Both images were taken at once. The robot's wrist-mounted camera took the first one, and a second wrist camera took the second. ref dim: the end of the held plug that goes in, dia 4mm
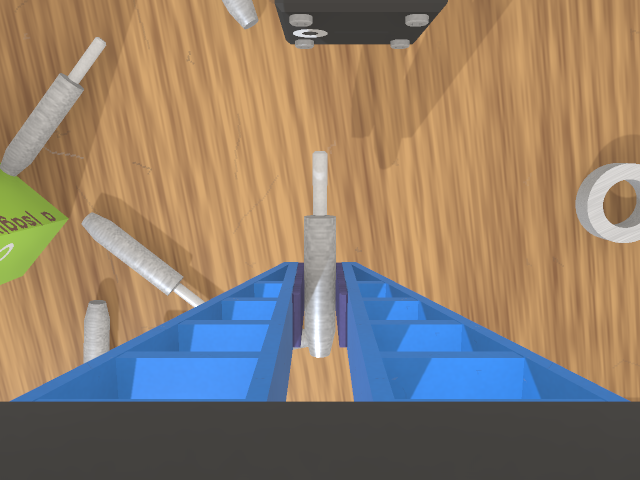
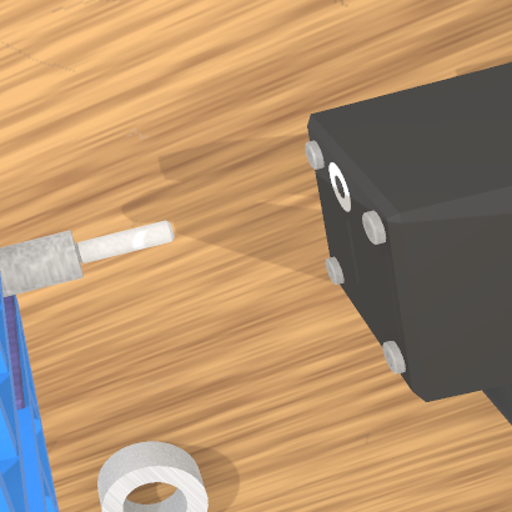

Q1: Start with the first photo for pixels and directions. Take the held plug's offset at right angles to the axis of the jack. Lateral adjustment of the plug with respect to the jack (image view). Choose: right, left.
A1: Left
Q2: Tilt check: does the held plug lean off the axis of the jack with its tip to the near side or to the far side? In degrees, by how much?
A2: 0 deg
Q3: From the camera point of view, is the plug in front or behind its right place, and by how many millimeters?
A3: Behind, 3.3 mm
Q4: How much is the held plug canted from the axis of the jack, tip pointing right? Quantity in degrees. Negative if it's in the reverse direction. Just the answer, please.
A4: 0
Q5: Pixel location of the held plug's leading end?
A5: [319, 151]
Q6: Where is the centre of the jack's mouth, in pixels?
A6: [310, 33]
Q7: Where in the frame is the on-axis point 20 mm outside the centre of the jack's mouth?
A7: [310, 113]
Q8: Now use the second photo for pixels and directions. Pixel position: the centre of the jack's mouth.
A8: [339, 186]
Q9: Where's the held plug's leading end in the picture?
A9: [172, 230]
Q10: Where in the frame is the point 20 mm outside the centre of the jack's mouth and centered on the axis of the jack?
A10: [227, 214]
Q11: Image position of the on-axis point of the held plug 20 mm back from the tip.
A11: [66, 256]
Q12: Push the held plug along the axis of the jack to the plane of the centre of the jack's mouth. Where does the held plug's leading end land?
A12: [334, 189]
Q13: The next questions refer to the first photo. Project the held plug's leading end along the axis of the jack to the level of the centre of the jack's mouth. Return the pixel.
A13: [319, 36]
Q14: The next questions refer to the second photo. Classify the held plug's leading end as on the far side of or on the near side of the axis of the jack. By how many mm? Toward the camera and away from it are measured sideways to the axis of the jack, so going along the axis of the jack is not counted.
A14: 4.1 mm to the far side
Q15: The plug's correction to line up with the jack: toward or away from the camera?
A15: Toward
